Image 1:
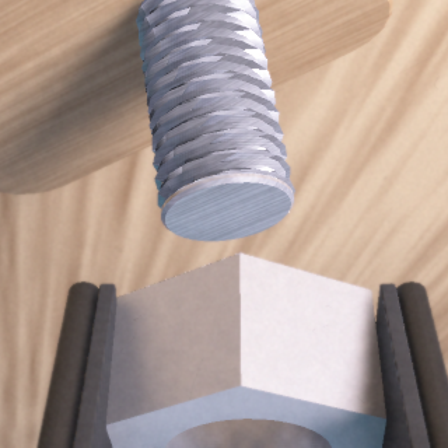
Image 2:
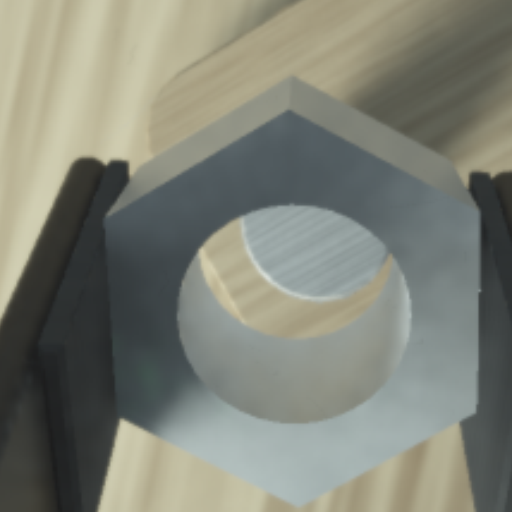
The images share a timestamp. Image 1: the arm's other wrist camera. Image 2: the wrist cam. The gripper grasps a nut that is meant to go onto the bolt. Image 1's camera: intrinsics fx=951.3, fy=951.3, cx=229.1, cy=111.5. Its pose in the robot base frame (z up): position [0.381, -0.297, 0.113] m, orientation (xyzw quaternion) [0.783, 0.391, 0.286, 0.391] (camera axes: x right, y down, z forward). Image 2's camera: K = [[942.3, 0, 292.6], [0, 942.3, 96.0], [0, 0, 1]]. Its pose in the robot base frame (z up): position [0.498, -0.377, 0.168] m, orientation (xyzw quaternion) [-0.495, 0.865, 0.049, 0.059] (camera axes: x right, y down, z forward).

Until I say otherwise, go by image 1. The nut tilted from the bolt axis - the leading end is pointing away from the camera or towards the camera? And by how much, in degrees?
away, 10.0 degrees
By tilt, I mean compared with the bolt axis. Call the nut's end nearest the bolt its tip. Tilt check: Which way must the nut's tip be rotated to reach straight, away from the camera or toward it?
The tip must be rotated 10.0° toward the camera.
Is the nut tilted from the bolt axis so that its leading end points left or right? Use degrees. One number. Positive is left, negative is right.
-7.3
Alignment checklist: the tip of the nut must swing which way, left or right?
left
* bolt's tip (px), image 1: (228, 213)
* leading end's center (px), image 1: (246, 328)
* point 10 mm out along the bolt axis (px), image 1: (238, 278)
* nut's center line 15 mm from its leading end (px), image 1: (247, 438)
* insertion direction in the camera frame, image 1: [-0.14, -0.84, 0.53]
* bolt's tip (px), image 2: (316, 223)
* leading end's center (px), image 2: (296, 248)
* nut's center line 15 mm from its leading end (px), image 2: (294, 307)
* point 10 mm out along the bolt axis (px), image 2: (305, 237)
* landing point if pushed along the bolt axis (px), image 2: (316, 222)
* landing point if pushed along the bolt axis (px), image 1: (228, 213)
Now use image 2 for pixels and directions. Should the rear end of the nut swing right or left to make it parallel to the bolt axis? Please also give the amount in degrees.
left, 7.7 degrees
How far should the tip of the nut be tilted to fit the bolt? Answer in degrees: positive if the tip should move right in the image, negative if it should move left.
+7.7°
